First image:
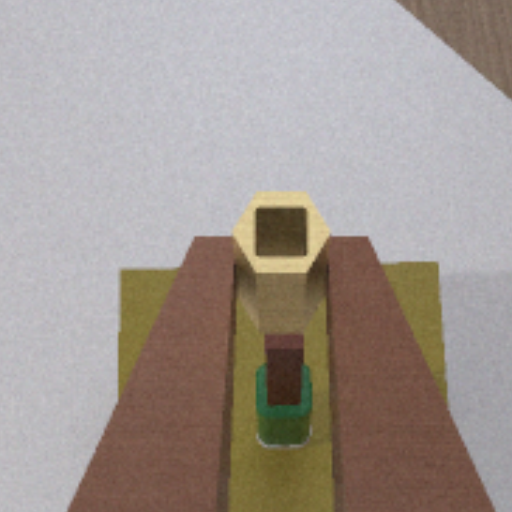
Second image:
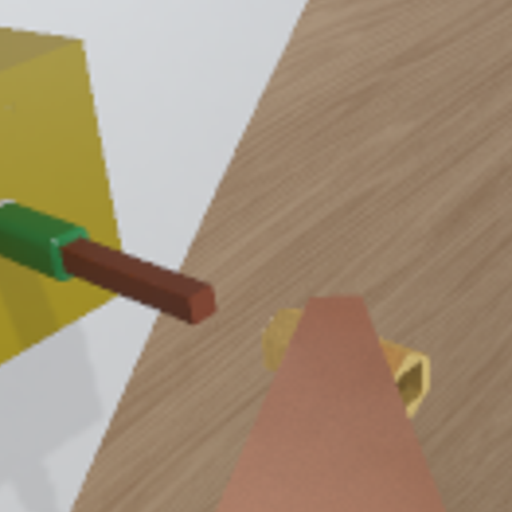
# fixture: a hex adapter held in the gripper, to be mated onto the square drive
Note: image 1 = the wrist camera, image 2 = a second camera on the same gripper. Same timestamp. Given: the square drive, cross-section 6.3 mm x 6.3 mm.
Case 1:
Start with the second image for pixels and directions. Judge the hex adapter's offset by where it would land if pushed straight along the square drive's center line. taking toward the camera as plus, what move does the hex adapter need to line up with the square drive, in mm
-1.2 mm
